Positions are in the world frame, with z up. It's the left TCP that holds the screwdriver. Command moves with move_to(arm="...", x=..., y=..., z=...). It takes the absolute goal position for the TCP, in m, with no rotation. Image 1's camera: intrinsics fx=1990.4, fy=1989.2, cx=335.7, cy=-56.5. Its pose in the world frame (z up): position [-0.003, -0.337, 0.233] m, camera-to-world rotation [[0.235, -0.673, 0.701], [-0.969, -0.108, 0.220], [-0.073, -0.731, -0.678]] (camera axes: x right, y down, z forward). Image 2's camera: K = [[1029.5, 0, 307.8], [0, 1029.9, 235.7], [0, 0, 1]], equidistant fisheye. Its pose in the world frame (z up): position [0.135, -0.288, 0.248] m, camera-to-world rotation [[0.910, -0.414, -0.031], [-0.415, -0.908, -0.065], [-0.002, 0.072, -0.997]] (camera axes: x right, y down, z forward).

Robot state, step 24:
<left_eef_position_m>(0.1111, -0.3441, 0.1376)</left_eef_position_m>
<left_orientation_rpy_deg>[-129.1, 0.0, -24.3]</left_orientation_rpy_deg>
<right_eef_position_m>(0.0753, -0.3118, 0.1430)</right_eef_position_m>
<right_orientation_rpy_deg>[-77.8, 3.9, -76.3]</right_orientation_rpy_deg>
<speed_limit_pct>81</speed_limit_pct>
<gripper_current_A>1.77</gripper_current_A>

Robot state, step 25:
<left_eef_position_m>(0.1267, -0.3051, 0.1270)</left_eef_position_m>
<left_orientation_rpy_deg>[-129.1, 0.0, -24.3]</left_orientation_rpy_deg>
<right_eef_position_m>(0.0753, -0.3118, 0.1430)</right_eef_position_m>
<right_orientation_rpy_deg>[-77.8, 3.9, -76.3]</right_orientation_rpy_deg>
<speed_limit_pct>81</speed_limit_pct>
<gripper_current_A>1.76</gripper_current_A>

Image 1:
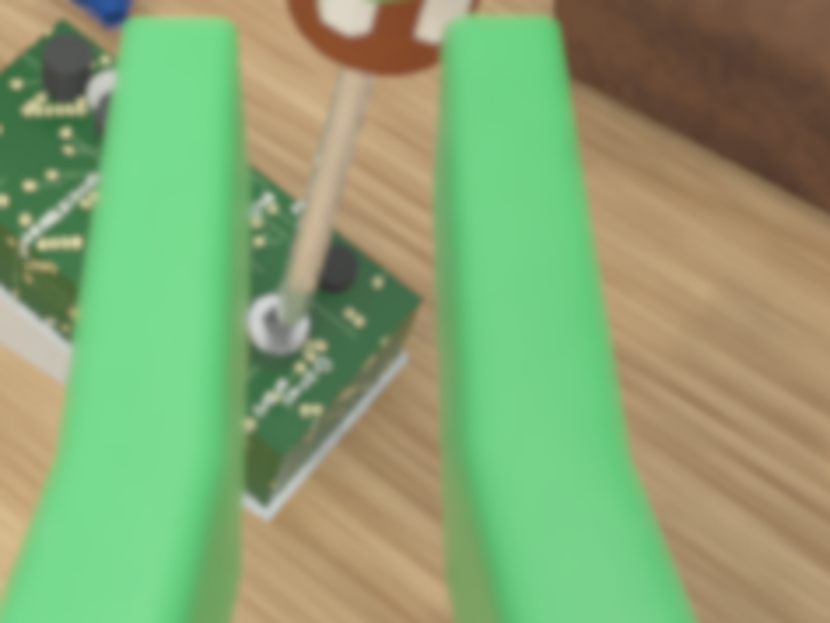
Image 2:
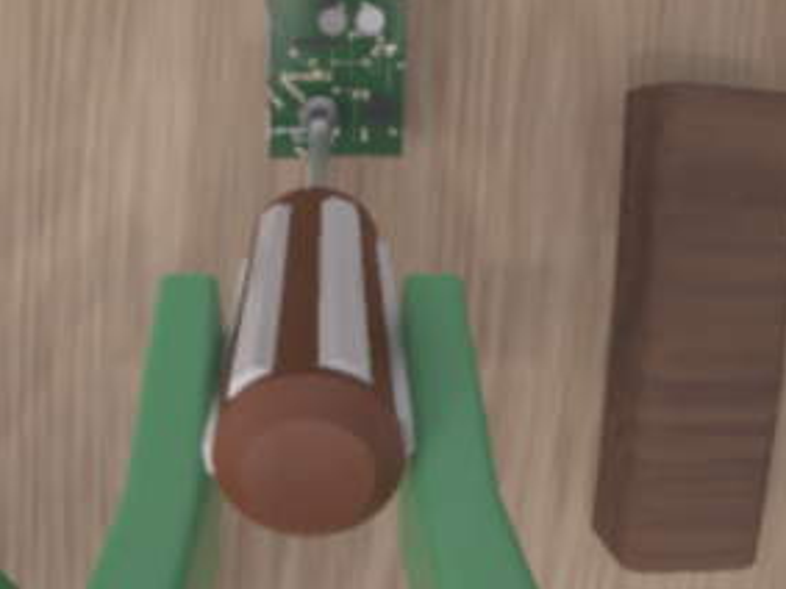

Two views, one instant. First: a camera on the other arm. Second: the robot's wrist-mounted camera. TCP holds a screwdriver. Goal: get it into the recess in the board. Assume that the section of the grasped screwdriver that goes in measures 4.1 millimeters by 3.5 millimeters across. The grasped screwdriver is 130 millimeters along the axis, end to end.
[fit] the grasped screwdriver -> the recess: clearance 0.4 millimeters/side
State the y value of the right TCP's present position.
-0.3118 m

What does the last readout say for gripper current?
1.76 A

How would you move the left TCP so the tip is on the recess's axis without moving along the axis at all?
move_to(arm="left", x=0.1272, y=-0.3040, z=0.1274)
